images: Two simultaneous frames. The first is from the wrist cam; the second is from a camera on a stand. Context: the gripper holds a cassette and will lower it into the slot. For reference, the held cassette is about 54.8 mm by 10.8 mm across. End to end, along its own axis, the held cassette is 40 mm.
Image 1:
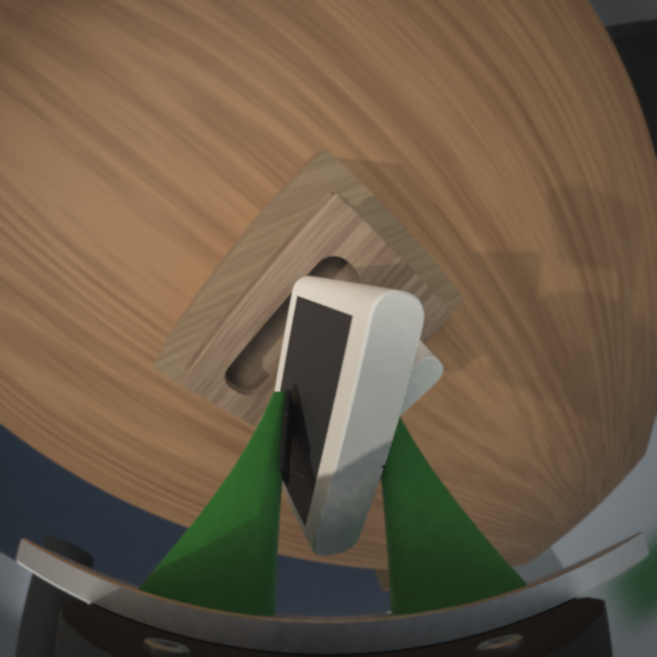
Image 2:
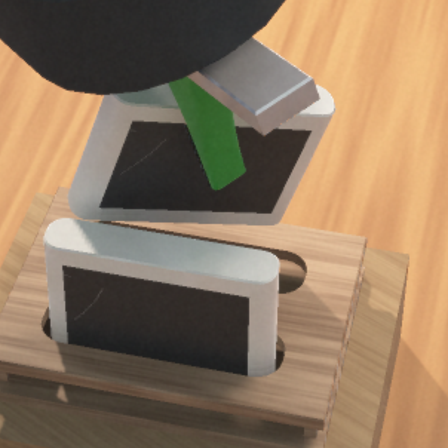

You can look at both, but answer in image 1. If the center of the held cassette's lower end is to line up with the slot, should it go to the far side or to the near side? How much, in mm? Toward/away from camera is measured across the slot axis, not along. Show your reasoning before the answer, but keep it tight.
Image 1: leading end at (295, 375), slot at (287, 331)
Image 2: leading end at (176, 207), slot at (190, 256)
Let g be the gap along the axis, d the offset away from image 1's camera, and s the offset to the right in image 1
s ≈ 0.0 mm
In image 1 it looks 12.2 mm out along the axis: 0.45 g + 0.89 d = 12.2
In image 2 it looks 11.9 mm out along the axis: 0.71 g - 0.41 d - 0.58 s = 11.9
Solving: g = 19.1 mm, d = 4.1 mm
=> Near side, 4.1 mm

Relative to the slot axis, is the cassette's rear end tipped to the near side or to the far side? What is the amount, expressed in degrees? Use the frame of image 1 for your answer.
Near side, 12°

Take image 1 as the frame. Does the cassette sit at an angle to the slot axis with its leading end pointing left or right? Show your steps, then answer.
Leading end at (295, 375)
30 mm back along its center line: (341, 426)
If it were straight, that would be at (313, 457)
The difference has a component of 33.8 px right
At about 5.03 px/mm, that's 33.8 / 5.03 = 6.7 mm
Its rear end leans asin(6.7 / 30) = 13° that way, so its leading end points left
=> Left

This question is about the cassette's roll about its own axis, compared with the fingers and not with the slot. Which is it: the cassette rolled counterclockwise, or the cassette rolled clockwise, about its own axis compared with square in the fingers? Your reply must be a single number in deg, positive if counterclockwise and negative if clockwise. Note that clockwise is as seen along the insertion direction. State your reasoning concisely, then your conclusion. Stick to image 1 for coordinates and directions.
Across its leading end, its midline runs from (281, 456) to (314, 278)
Square in the fingers, that would run from (300, 454) to (292, 277)
So it's rolled about 13° clockwise
=> -13

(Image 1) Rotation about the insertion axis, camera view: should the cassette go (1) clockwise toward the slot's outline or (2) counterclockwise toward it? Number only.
1

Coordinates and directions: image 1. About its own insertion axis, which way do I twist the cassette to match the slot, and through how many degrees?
Clockwise, through 27 degrees.

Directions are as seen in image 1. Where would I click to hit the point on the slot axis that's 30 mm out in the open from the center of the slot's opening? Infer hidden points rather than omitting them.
(298, 387)

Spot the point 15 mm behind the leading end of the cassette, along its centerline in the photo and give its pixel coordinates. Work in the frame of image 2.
(194, 166)

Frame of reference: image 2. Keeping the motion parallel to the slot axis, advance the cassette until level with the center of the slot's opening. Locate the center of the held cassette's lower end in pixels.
(177, 263)

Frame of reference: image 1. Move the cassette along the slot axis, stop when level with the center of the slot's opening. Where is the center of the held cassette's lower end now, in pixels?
(289, 342)

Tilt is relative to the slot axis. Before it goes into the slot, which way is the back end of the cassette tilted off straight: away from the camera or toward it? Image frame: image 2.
The back end is tilted 4° toward the camera.

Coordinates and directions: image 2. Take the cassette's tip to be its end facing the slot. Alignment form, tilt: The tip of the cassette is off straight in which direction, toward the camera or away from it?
The tip is off straight by 4° away from the camera.
